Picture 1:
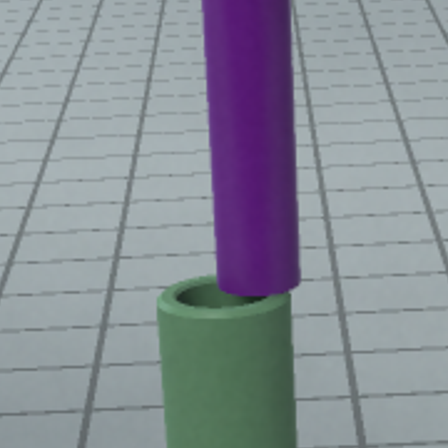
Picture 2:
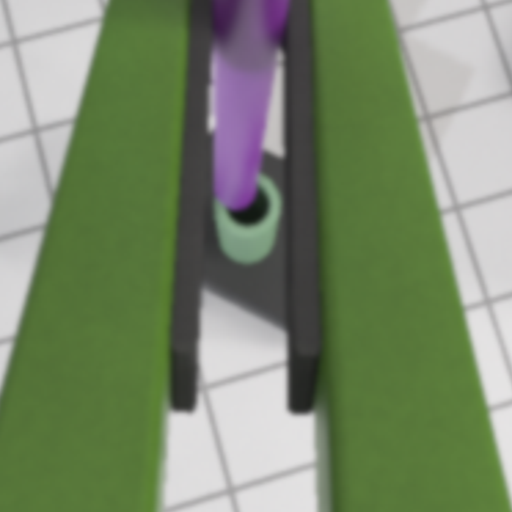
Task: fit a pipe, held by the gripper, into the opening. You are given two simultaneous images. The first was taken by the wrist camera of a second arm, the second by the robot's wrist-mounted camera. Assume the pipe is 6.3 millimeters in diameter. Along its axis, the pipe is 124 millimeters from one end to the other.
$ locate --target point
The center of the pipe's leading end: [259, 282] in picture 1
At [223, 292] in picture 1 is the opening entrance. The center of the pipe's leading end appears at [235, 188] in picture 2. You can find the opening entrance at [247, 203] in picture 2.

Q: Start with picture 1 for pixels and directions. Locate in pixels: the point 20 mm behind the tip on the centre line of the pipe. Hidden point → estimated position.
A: [246, 11]
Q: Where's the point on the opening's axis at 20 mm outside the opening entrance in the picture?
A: [207, 18]
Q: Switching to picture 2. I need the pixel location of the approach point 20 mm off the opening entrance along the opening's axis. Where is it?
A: [247, 181]
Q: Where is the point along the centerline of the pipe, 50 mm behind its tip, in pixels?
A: [241, 112]
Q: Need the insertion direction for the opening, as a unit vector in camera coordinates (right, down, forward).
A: [-0.04, 0.27, 0.96]
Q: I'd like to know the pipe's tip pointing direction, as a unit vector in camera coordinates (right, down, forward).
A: [-0.06, 0.28, 0.96]
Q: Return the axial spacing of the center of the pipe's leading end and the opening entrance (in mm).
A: 0.2 mm
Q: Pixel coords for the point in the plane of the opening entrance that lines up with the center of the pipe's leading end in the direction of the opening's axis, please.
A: [235, 188]
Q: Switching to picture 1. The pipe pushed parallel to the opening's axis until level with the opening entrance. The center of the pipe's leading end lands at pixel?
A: [259, 285]
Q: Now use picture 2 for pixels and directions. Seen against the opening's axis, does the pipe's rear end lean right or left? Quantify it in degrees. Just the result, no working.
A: right, 1°
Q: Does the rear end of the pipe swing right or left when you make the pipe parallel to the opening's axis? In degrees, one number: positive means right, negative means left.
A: -1
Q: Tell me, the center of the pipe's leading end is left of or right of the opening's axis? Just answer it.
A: left
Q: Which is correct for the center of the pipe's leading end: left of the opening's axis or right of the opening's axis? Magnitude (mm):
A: left, 1.9 mm
